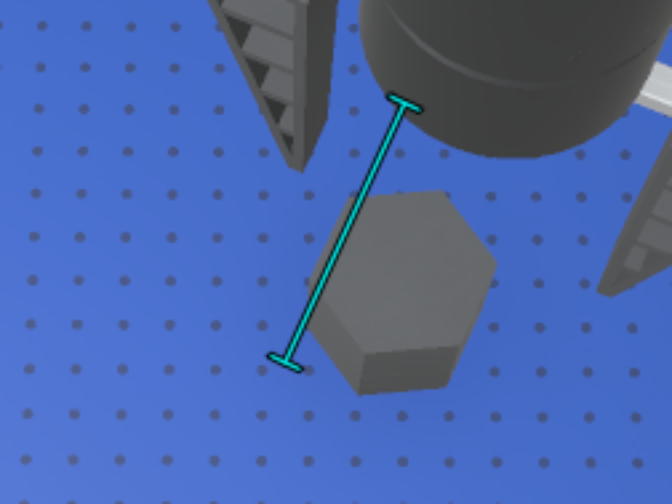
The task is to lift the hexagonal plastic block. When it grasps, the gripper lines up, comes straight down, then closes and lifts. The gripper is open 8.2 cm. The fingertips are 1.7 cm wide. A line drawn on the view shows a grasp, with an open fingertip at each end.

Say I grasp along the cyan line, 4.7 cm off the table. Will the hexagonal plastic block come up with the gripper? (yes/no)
no
